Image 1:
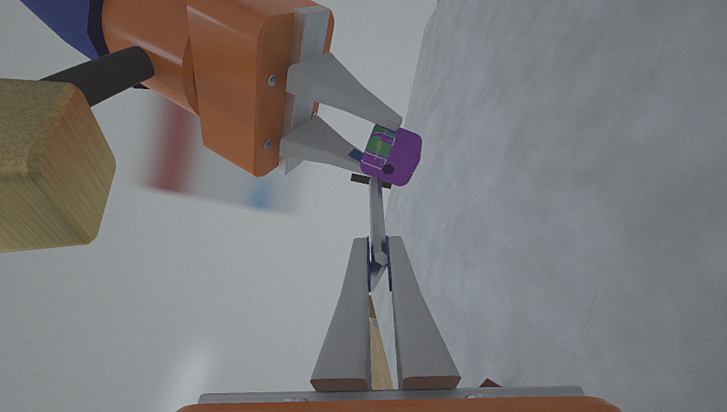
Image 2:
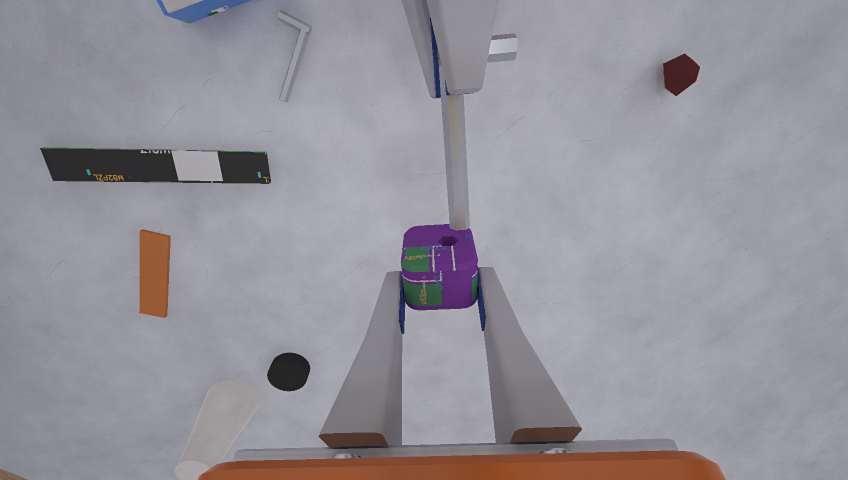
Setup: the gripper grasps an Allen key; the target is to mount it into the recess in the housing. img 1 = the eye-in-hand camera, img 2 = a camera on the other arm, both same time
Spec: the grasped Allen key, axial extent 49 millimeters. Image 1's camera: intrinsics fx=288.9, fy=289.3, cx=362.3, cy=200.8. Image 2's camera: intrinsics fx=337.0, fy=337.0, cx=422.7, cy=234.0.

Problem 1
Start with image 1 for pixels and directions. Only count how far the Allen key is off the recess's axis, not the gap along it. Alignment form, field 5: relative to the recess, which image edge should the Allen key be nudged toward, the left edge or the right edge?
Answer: Right edge

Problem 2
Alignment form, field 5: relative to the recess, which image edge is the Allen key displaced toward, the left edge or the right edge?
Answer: Left edge

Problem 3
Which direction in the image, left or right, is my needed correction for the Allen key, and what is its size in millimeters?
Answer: Right, 4.6 mm

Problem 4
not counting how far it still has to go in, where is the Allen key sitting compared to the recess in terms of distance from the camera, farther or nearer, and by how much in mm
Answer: farther, 3.0 mm

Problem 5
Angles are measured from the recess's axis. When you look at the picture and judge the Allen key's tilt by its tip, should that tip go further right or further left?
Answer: The tip should go further right.
